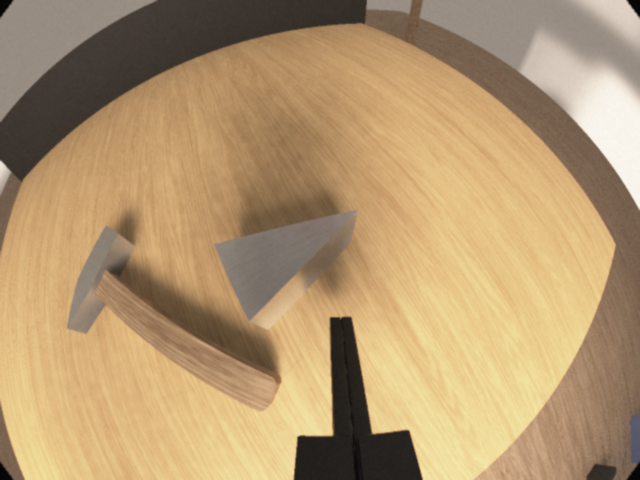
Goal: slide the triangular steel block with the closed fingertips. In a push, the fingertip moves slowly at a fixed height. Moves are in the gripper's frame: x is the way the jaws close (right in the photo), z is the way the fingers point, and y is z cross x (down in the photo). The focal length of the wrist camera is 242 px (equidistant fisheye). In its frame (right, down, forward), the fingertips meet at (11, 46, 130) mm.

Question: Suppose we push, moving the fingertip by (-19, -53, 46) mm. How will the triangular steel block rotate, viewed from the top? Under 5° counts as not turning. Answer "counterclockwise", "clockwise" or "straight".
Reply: counterclockwise
